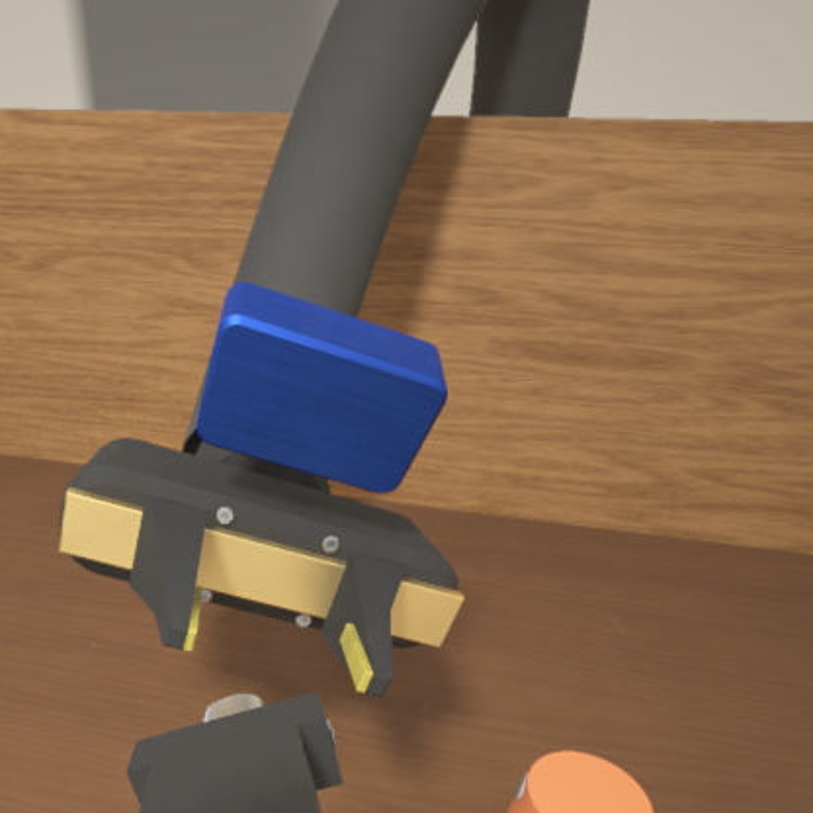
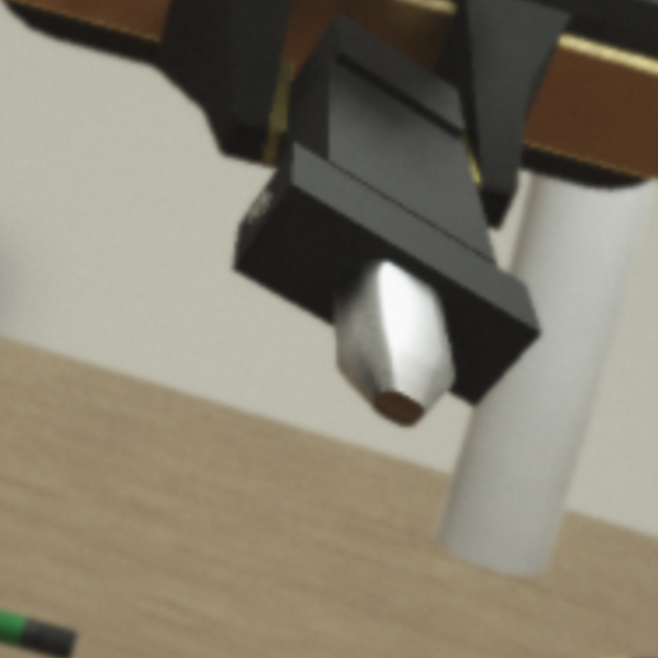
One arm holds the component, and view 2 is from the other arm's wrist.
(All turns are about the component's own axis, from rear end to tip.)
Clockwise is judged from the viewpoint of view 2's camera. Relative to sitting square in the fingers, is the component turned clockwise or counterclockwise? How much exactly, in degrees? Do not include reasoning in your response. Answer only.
17 degrees clockwise
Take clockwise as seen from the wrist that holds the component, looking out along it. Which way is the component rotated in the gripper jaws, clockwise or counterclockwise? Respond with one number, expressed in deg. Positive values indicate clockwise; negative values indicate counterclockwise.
-17
